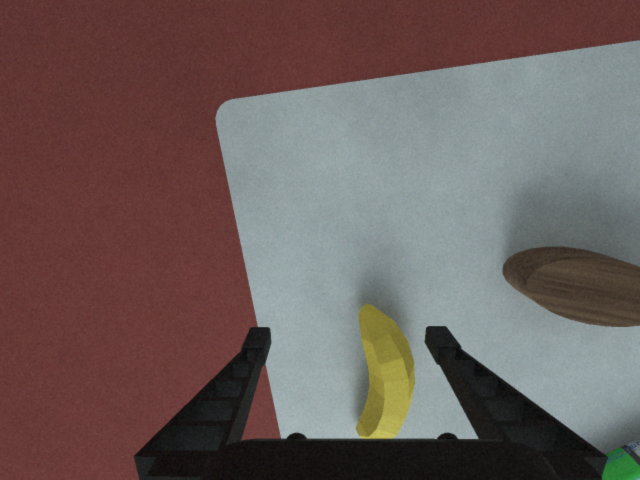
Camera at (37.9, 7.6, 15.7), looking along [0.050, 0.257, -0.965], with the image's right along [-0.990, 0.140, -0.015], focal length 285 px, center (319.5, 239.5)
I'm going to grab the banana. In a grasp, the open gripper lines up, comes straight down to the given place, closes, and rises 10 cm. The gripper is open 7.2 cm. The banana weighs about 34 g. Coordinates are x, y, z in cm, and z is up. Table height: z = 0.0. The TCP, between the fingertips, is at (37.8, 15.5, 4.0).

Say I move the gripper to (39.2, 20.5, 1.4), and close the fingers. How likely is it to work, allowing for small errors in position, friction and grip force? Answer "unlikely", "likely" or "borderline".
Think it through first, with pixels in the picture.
Open fingertips: (272, 386) and (391, 386)
Their height above the table: 1.4 cm
Way in: a finger hits the banana at (396, 398).
Answer: unlikely
